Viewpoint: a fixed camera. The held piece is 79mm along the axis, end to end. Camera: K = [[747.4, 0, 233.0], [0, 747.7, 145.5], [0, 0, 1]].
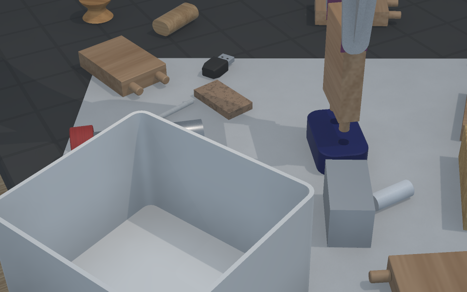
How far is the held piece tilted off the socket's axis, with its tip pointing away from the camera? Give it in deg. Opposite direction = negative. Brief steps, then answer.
Tip at (339, 119)
50 mm back along its center line: (344, 56)
If it were straight, that would be at (344, 56)
The difference has a component of 0.0 px closer to the camera
At about 0.74 px/mm, that's 0.0 / 0.74 = 0.0 mm
Its tail end leans asin(0.0 / 50) = 0° that way
Answer: 0

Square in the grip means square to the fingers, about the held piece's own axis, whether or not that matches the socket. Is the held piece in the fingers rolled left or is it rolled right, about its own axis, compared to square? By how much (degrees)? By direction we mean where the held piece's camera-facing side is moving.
right, 3 deg

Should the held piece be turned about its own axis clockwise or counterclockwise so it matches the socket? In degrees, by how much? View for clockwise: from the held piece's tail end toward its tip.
clockwise, 2 deg

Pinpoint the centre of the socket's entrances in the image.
(339, 131)

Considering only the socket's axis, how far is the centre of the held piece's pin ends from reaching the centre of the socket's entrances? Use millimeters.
8.5 mm

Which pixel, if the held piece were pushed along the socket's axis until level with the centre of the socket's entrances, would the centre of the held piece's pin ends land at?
(338, 129)
